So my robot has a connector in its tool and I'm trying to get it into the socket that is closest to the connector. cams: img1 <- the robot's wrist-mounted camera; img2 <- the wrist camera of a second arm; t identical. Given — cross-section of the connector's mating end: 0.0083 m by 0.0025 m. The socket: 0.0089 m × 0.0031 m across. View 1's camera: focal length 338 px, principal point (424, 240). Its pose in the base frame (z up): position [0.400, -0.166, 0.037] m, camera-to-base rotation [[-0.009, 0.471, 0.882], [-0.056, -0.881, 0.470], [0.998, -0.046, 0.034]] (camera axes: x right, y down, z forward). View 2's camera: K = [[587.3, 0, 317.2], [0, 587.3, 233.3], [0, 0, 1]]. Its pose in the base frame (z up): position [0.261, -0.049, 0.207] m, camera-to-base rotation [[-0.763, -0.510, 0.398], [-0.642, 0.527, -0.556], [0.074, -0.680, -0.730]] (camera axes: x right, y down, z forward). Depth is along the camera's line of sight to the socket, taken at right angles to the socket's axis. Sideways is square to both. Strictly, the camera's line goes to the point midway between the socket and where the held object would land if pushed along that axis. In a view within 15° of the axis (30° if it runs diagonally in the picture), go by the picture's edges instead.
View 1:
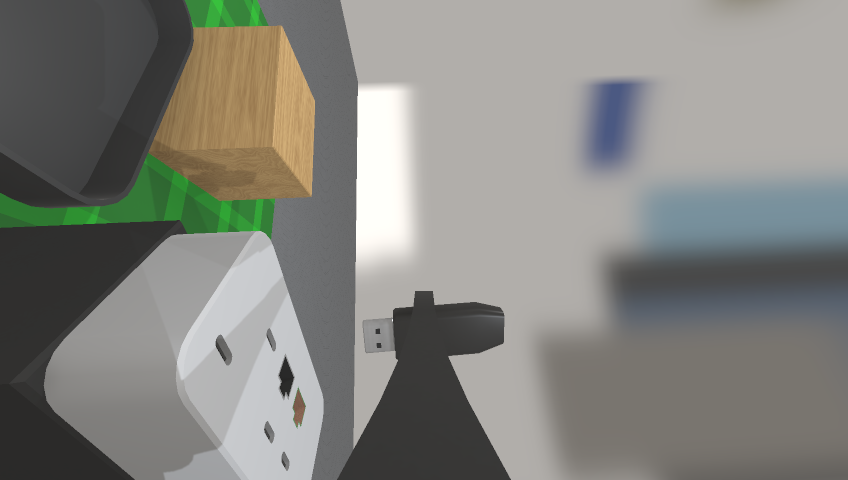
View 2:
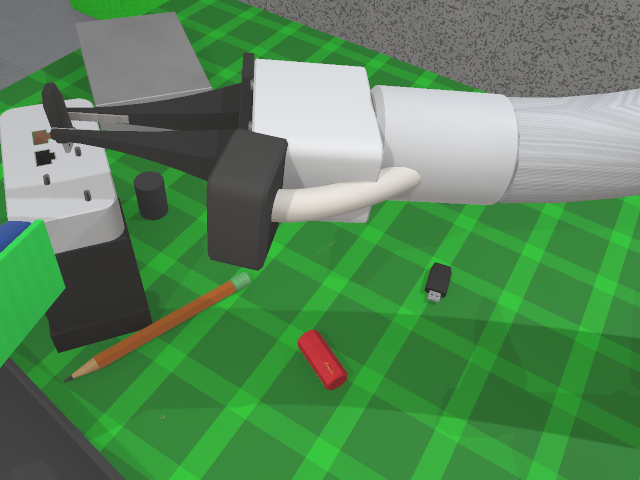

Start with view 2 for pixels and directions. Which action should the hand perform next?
Tilt the connector's tail end 2.4 degrees right, pivoting on its tip. Roll it 19.4 degrees counterclockwise, as seen from its tail end. Shift the connector 1.7 mm right. Then slide it straight in.
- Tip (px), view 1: (364, 336)
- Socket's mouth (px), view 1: (224, 350)
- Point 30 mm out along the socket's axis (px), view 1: (358, 342)
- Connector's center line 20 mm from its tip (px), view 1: (449, 329)
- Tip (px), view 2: (69, 147)
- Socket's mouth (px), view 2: (87, 195)
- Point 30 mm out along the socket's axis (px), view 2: (74, 149)
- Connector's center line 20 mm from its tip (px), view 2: (56, 112)
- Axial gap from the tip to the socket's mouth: 31.1 mm
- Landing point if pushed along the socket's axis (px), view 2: (83, 196)
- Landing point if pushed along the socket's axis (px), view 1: (227, 344)

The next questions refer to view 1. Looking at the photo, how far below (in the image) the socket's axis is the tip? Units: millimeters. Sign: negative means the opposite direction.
-1.3

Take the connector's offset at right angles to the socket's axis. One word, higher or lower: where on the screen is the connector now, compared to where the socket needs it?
higher

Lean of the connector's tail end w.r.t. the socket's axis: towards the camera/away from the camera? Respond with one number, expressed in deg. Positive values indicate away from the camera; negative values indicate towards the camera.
1.9

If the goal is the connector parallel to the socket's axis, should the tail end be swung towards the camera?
Yes
